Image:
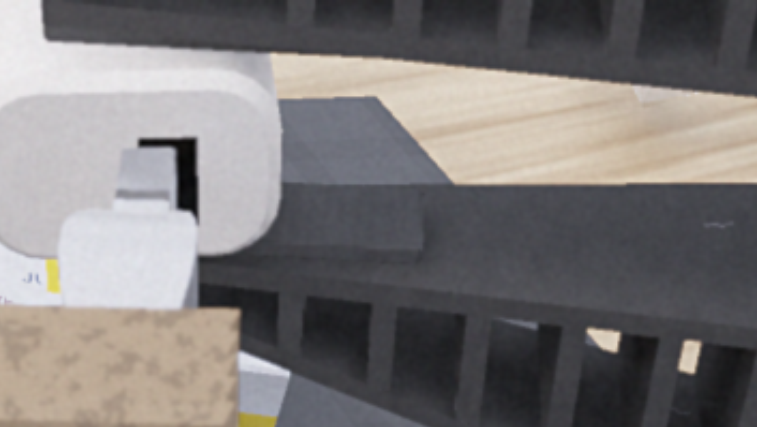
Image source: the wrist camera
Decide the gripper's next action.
Swing the gripped object's tail end 5.4 degrees right, pivoting on its tip. Move the gripped object 1.5 mm right and 7.2 mm farther from the camera. Then slide it straight in.
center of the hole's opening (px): (168,183)
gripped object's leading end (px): (150,190)
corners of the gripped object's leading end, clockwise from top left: (122,145), (175,146), (176,233), (125,232)
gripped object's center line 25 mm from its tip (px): (126,388)
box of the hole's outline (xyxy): [136, 136, 199, 228]
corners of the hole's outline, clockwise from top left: (136,137), (198,136), (199,226), (139,228)
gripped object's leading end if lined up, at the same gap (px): (173,265)
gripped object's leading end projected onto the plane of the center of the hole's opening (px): (146,109)
